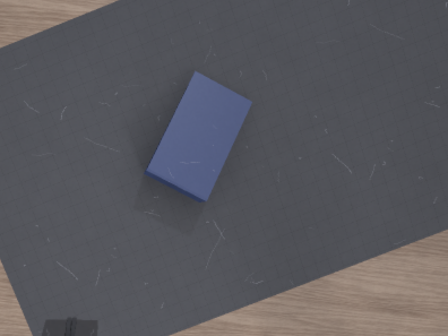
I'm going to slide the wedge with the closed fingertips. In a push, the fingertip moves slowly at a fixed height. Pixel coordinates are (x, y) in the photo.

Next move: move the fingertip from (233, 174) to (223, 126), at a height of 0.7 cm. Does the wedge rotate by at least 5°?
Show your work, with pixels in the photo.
In the photo, it goes mostly up.
The center of mass is at (192, 149).
The push's line passes right of the center of mass.
Pushing up, right of the center of mass, turns it counterclockwise.
Answer: Yes
